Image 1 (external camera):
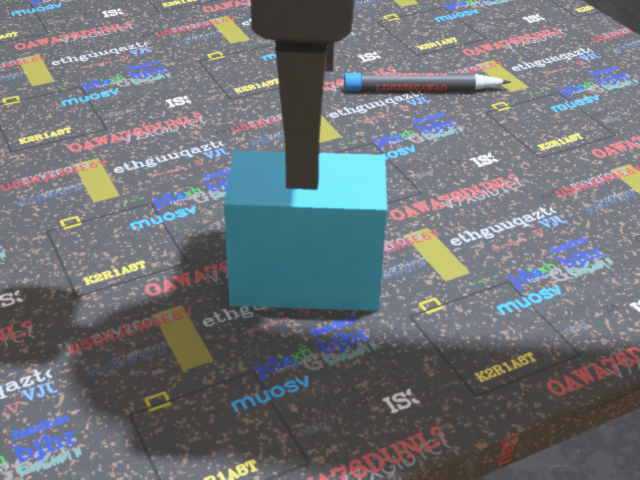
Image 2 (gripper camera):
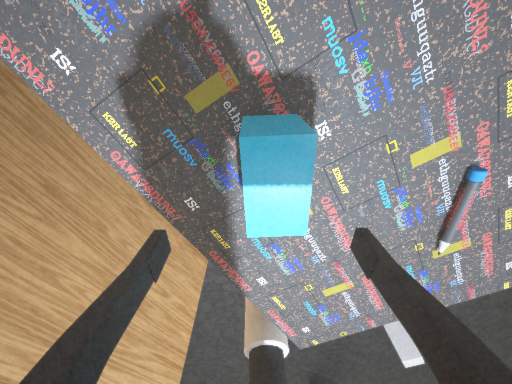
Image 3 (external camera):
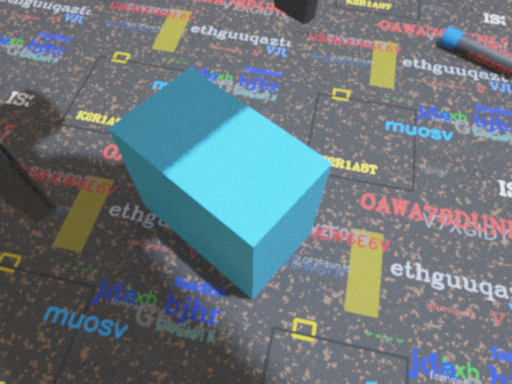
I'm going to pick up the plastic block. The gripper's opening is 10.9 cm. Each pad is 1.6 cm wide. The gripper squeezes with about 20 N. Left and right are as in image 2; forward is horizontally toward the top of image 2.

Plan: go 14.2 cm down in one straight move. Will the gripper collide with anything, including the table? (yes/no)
yes
